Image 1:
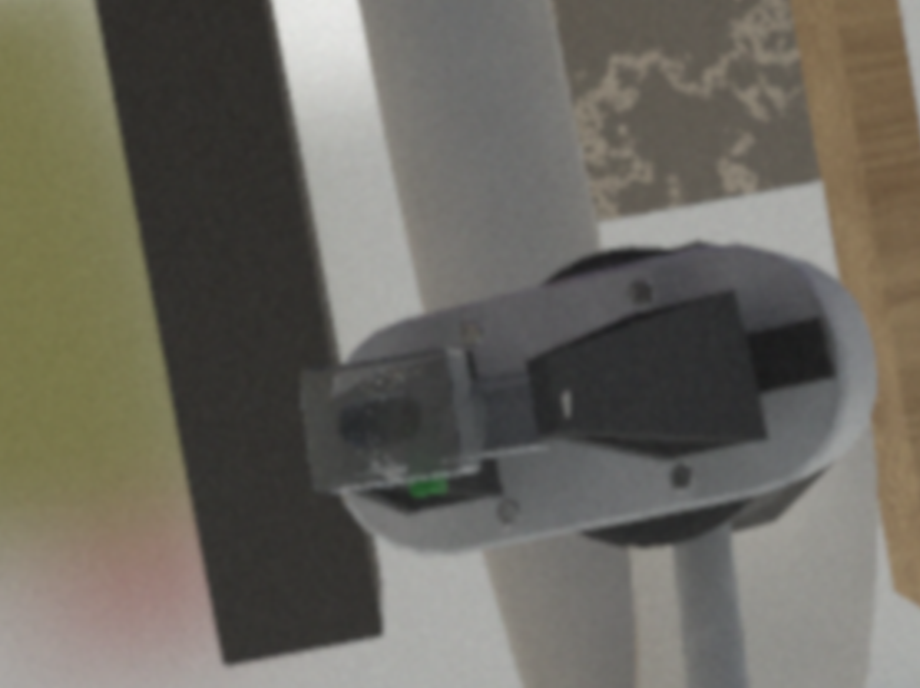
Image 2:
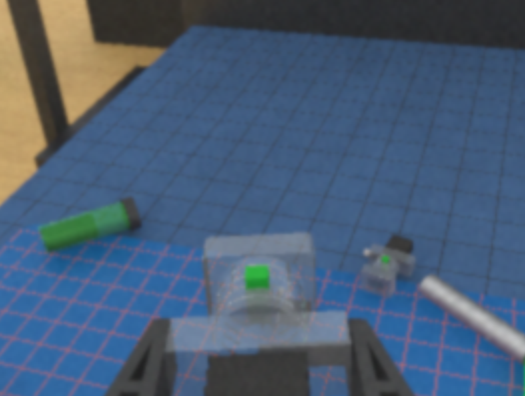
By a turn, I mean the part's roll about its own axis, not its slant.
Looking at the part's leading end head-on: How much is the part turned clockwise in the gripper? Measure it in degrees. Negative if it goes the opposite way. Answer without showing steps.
+3.5
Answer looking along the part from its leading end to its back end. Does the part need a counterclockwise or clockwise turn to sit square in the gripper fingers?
Counterclockwise
